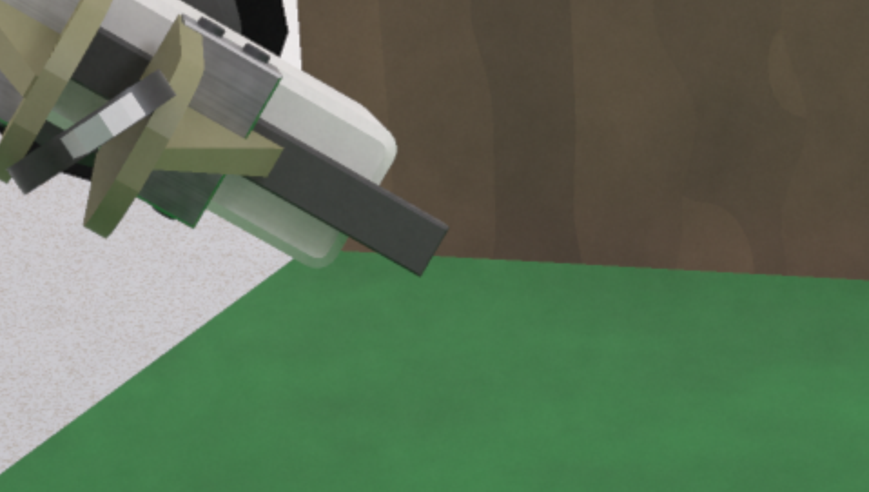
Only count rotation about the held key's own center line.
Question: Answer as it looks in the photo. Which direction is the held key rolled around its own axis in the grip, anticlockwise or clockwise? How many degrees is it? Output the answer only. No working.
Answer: 27 degrees clockwise
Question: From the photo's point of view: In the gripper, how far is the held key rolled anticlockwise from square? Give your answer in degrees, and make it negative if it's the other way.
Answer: -27
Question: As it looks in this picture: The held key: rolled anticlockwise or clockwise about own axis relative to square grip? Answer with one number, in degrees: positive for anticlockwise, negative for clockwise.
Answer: -27
